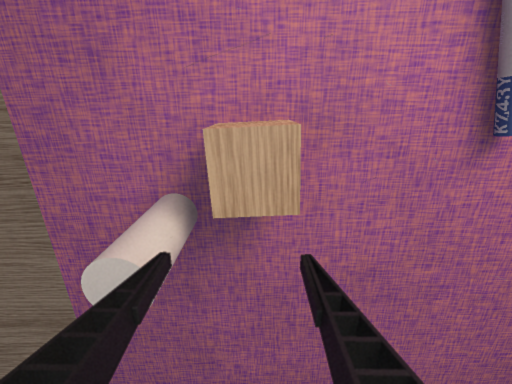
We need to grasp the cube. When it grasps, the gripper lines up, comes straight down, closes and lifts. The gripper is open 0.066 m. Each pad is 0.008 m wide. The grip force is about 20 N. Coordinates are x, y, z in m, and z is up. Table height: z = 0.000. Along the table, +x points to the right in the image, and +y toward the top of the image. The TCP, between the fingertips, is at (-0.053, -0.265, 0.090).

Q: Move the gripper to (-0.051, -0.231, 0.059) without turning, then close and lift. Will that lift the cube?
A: No.

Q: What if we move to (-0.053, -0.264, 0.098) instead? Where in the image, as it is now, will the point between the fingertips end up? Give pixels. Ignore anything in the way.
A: (234, 267)

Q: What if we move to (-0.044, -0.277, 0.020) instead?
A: (255, 220)
